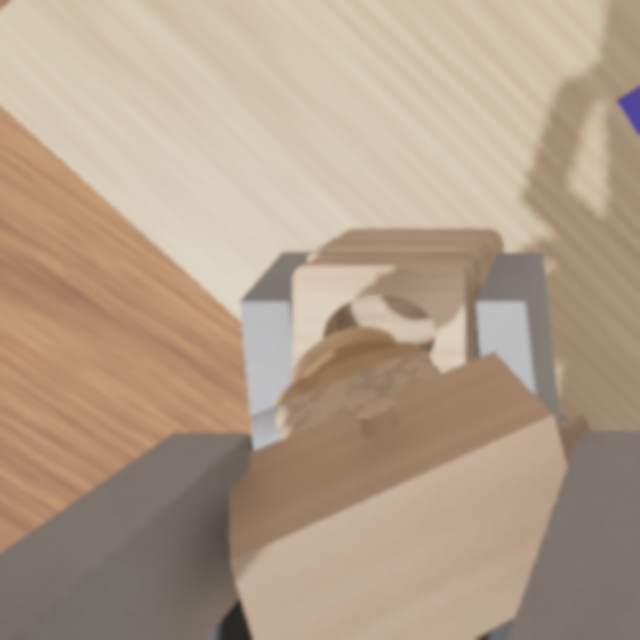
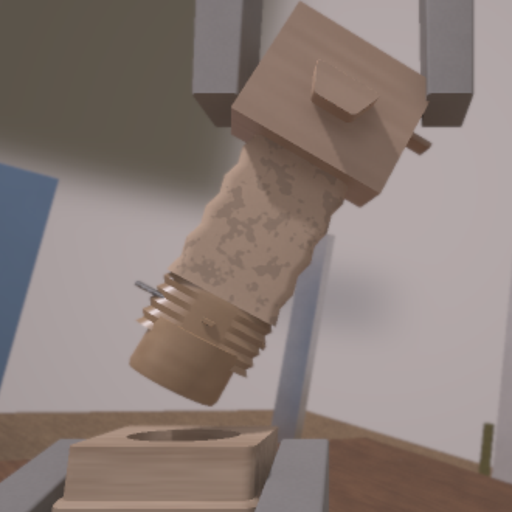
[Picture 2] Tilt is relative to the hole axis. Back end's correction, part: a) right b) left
b

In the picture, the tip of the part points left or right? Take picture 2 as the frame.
left

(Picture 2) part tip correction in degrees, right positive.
26

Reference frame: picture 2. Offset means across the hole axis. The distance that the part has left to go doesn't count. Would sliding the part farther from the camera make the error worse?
No

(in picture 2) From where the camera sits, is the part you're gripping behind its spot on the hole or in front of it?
In front

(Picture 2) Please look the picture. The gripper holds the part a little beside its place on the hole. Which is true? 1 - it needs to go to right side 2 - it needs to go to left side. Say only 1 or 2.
1
